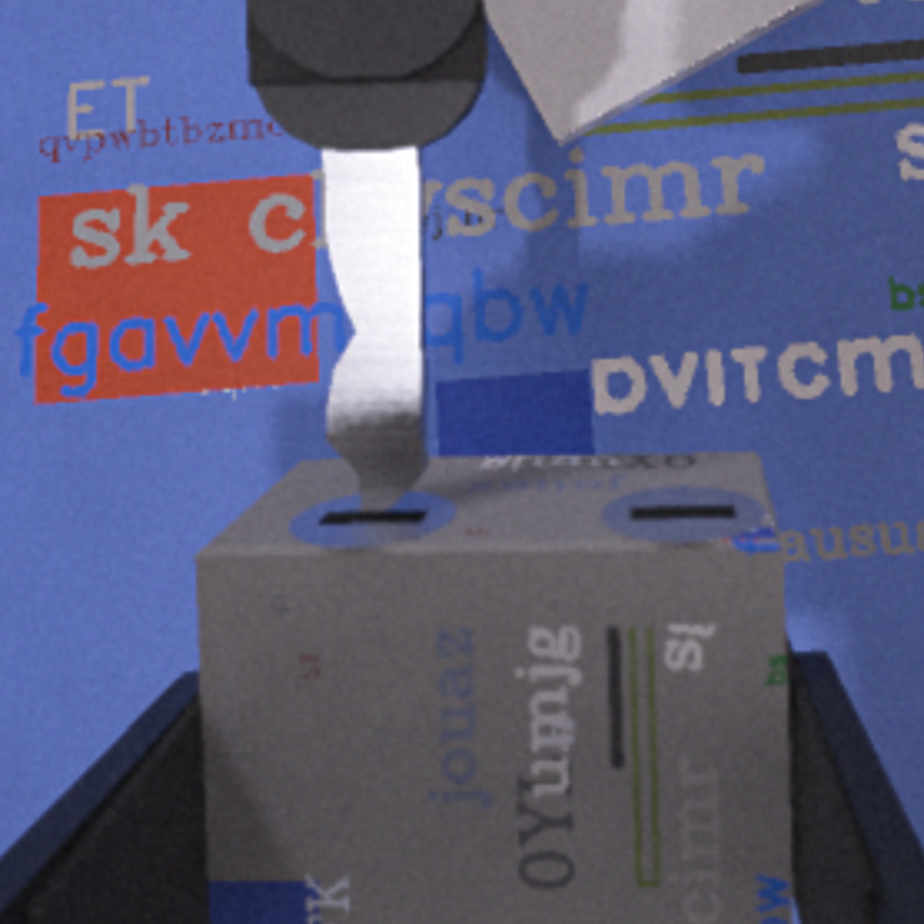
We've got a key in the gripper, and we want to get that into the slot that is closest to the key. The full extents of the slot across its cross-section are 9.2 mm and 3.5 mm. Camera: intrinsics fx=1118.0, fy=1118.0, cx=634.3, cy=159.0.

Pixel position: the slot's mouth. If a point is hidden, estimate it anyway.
[374, 517]

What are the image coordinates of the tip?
[378, 504]

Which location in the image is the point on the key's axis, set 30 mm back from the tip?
[372, 170]

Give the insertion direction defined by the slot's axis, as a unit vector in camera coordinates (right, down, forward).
[0.03, 1.00, 0.03]

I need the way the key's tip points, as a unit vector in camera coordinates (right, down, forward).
[0.01, 1.00, 0.03]

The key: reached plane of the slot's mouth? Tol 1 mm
Yes

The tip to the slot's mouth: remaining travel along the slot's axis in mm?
0.7 mm

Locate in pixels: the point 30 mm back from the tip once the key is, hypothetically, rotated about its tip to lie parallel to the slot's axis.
[367, 170]

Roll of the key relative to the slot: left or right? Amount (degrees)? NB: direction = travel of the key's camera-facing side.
Right, 1°

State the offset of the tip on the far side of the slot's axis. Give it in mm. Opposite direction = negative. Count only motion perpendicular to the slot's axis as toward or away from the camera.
1.4

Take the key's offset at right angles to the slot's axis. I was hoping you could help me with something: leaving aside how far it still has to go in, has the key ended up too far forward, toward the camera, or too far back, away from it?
back
